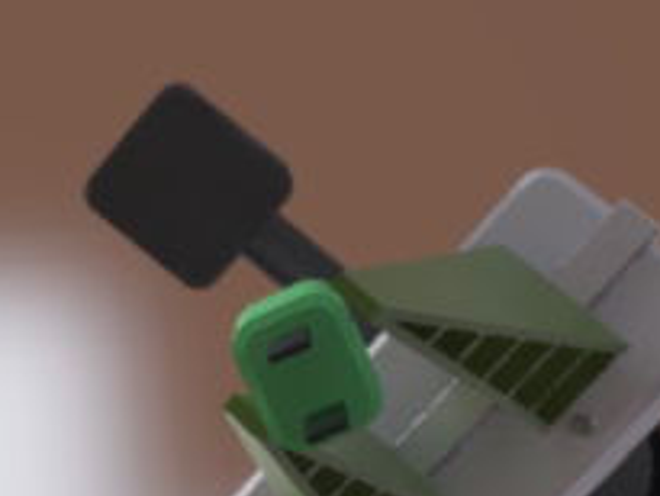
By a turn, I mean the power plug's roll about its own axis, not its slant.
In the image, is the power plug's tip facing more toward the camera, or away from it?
Toward
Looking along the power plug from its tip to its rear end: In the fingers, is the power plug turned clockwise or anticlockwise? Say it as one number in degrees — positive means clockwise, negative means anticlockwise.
25
